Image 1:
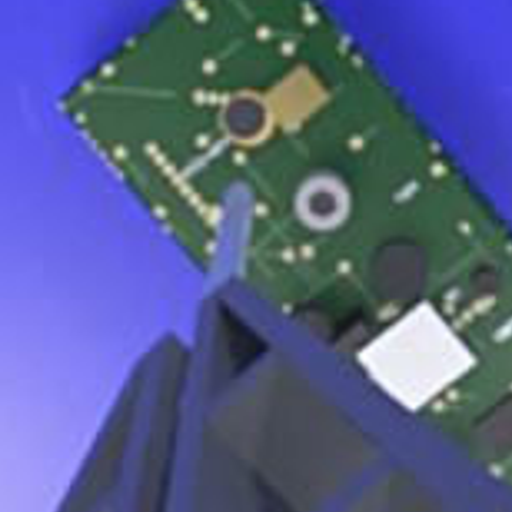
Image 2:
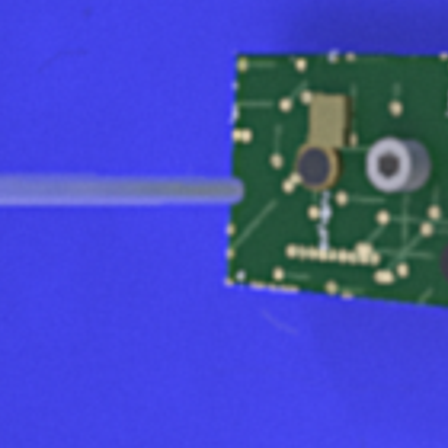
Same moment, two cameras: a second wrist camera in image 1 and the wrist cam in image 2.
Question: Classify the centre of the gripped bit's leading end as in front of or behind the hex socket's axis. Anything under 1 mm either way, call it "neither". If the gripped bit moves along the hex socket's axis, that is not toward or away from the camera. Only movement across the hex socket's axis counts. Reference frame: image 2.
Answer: Behind
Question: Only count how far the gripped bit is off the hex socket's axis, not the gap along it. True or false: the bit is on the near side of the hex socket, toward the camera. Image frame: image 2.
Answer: False
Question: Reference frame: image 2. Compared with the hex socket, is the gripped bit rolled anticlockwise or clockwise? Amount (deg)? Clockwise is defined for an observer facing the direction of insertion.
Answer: Can't tell exactly from this view: probably between 21.0° clockwise and 9.0° anticlockwise. A closer look or another angle would help.
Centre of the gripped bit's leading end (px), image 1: (240, 194)
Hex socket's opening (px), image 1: (322, 203)
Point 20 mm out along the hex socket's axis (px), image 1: (324, 241)
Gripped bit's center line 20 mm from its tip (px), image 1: (232, 236)
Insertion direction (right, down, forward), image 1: [0.09, -0.14, 0.99]
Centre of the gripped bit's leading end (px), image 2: (234, 190)
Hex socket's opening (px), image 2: (388, 164)
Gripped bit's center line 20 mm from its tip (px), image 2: (128, 189)
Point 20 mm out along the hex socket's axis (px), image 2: (298, 162)
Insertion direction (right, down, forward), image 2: [0.61, 0.02, 0.79]
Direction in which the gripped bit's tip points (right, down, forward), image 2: [0.61, 0.02, 0.79]
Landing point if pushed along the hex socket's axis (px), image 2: (323, 190)
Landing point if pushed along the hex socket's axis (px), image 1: (245, 162)
